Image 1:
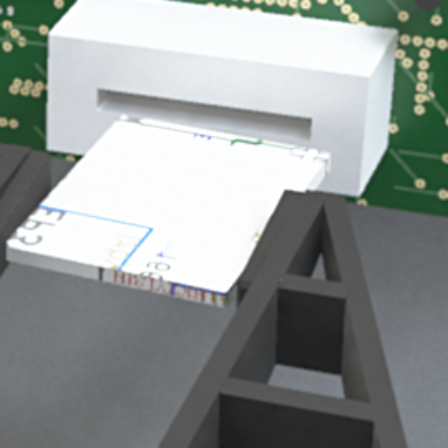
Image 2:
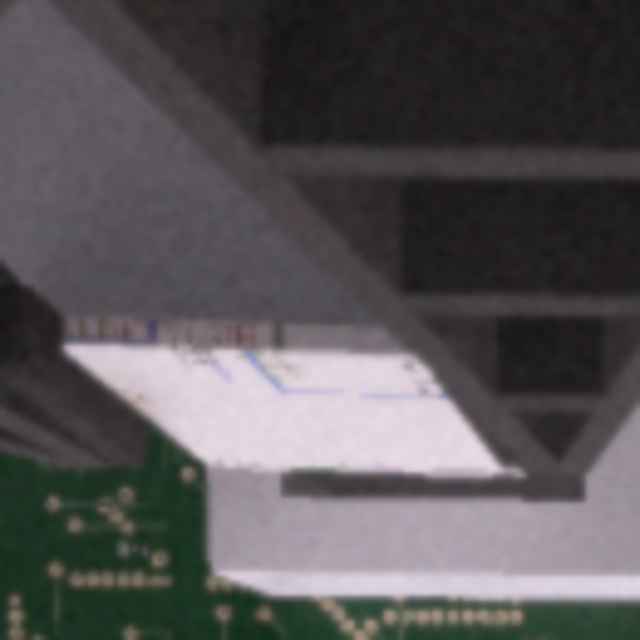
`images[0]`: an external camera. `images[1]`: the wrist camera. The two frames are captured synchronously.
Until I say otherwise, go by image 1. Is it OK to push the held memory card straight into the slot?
Not yet. Swing the held memory card's rear end 4.5° right and 2.7° up in the image, pivoting on its leading end. Move the held memory card 4 mm left and 1 mm up in the image. Then push it straight in.
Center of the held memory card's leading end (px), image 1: [224, 141]
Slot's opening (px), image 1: [202, 114]
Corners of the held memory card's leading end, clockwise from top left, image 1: [123, 114], [331, 152], [330, 169], [123, 131]
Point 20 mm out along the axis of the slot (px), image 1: [149, 187]
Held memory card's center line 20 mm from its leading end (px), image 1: [157, 222]
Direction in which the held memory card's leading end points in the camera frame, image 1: [0.49, -0.49, 0.72]
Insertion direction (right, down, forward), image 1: [0.42, -0.47, 0.78]
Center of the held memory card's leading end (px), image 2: [369, 459]
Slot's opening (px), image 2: [432, 482]
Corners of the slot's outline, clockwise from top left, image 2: [279, 462], [585, 466], [585, 501], [280, 498]
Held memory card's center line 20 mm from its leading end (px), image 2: [304, 388]
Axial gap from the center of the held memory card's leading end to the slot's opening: 4 mm
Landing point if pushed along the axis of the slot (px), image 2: [385, 469]
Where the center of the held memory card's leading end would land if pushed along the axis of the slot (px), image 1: [235, 126]

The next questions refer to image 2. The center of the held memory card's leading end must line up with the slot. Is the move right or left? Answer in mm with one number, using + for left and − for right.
-4
